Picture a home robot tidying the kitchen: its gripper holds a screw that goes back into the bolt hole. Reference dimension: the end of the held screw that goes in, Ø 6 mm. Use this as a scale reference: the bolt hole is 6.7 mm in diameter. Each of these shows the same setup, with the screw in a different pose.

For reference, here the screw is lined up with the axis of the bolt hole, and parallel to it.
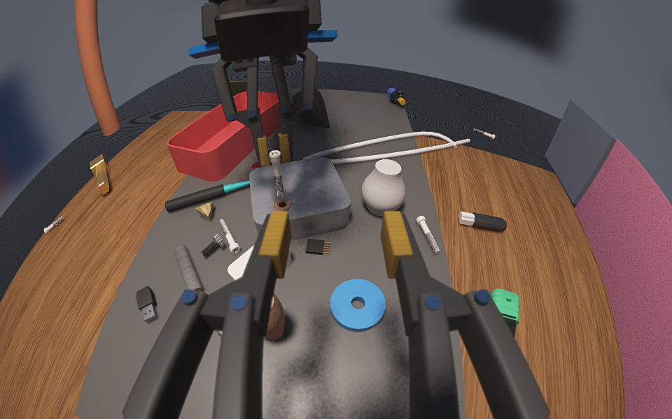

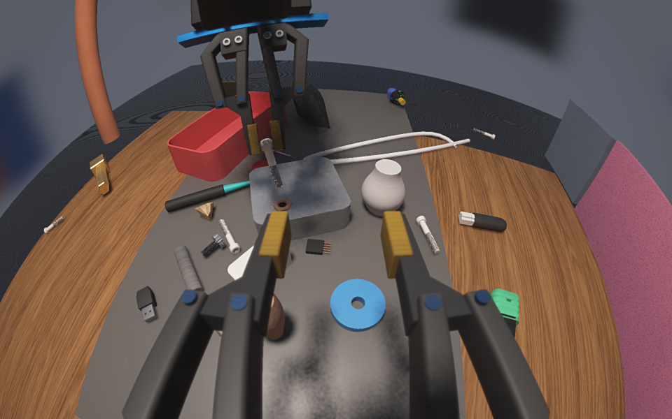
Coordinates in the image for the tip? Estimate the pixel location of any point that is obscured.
(279, 185)

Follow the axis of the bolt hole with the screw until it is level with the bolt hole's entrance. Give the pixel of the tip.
(282, 207)

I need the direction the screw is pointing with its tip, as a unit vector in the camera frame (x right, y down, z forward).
[0.09, 0.68, 0.73]

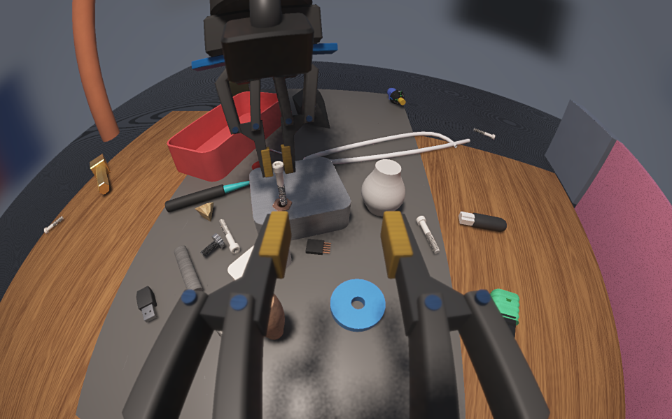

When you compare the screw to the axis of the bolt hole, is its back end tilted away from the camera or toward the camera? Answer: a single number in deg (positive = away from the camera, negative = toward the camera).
0

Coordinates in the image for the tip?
(284, 203)

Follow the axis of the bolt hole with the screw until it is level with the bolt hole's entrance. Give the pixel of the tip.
(284, 203)

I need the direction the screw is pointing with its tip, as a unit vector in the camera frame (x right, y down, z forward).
[-0.02, 0.69, 0.72]

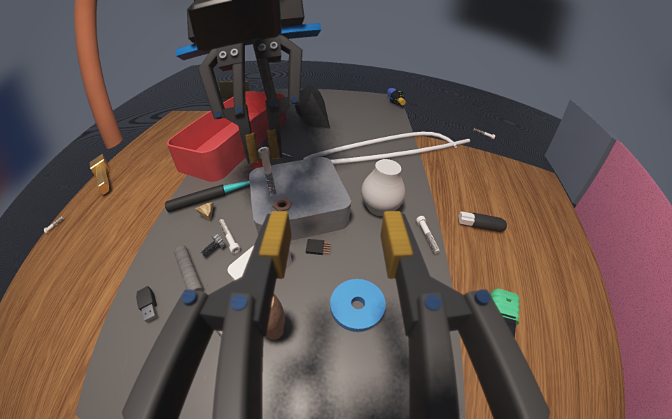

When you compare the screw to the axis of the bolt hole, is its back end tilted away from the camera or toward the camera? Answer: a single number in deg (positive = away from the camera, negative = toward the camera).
3

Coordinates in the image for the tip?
(273, 193)

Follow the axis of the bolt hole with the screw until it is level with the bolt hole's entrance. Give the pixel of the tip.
(275, 206)

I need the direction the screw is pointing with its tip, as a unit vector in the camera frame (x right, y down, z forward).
[0.02, 0.73, 0.68]

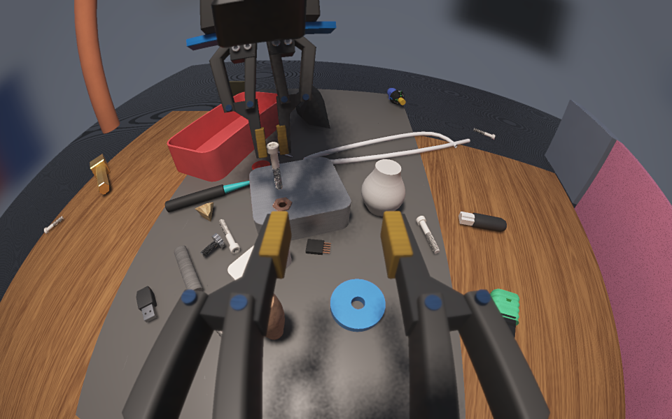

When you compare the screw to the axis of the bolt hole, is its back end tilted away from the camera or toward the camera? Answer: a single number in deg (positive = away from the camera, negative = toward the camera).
-1

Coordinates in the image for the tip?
(279, 187)

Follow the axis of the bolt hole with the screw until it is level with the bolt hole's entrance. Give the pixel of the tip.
(281, 202)

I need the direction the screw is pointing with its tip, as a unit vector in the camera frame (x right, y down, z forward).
[-0.02, 0.69, 0.73]
